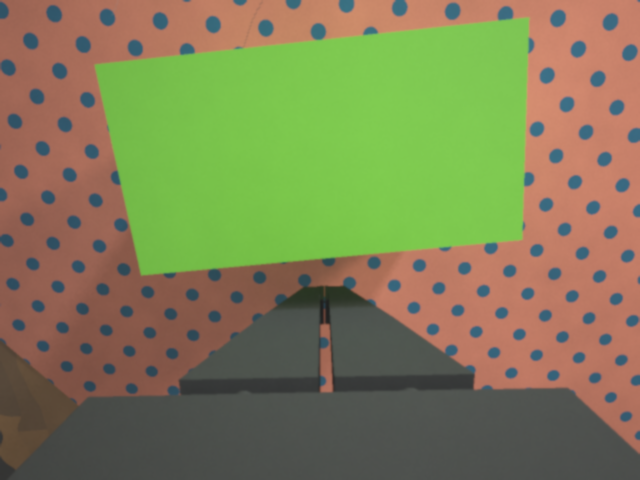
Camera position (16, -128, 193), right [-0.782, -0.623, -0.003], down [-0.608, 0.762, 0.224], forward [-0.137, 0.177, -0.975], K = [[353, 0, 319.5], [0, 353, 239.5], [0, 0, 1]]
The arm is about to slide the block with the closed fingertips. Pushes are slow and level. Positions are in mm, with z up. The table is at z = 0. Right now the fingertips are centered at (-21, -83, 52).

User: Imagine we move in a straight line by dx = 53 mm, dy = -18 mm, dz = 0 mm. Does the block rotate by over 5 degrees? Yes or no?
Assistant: Yes

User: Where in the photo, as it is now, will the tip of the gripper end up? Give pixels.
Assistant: (247, 186)

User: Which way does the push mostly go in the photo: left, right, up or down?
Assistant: up

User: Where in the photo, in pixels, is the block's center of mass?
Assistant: (320, 157)

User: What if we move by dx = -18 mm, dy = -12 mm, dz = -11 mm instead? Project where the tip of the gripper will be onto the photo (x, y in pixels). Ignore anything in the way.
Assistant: (370, 291)

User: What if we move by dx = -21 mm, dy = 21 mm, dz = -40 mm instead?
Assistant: (328, 319)

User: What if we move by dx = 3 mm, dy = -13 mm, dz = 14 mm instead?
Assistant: (340, 281)
